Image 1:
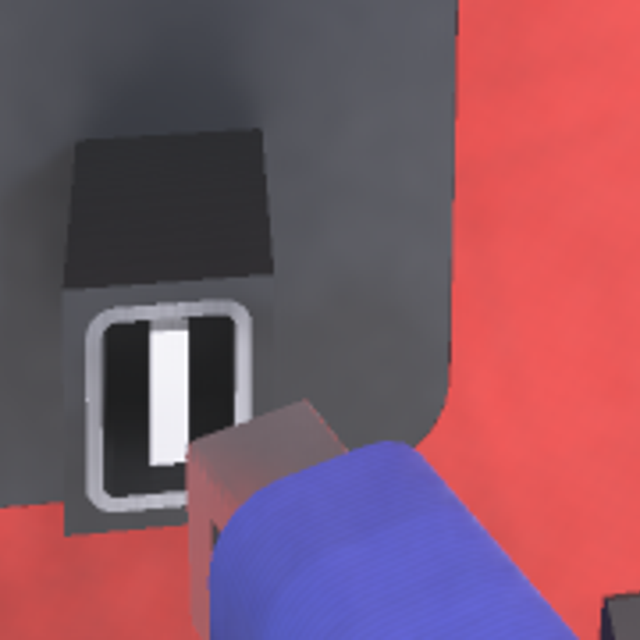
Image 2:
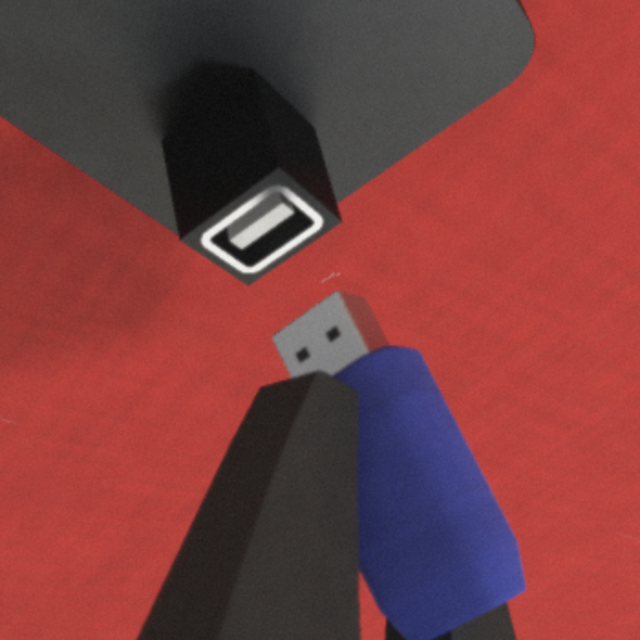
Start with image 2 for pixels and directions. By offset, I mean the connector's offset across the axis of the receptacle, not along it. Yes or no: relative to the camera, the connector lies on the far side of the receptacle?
Yes

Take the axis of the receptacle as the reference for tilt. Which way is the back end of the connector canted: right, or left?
It's canted right.

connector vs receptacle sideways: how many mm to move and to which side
4.3 mm, left

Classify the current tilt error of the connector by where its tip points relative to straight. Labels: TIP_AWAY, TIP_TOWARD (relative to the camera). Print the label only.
TIP_TOWARD
